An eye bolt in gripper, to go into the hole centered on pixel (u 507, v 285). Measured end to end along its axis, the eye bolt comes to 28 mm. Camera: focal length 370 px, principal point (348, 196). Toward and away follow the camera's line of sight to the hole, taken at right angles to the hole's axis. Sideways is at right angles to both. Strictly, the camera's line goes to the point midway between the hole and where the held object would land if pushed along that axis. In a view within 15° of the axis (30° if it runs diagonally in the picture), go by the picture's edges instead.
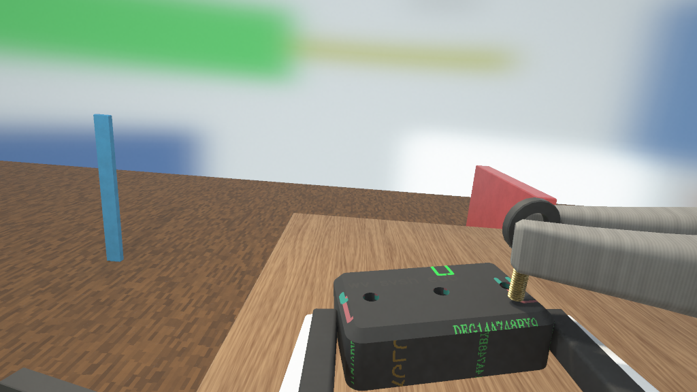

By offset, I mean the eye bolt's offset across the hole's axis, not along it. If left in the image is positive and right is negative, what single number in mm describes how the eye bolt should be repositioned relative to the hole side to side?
+2.3 mm
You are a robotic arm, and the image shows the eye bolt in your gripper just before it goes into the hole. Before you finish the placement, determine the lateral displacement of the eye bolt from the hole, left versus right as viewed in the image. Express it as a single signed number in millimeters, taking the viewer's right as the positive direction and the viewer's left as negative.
+2.3 mm
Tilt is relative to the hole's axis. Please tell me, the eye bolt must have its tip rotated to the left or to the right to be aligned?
To the right.
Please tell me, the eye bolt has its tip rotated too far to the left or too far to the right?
Too far to the left.
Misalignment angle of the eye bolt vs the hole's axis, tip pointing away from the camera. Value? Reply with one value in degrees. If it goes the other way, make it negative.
0.0
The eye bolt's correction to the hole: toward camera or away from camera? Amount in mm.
Away from camera, 8.7 mm.
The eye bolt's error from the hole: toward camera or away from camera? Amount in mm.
Toward camera, 8.7 mm.
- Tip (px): (515, 297)
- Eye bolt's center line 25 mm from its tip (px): (535, 208)
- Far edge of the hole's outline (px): (508, 282)
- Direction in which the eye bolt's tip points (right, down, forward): [-0.06, 0.95, 0.30]
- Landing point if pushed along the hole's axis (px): (514, 302)
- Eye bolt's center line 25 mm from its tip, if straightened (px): (528, 207)
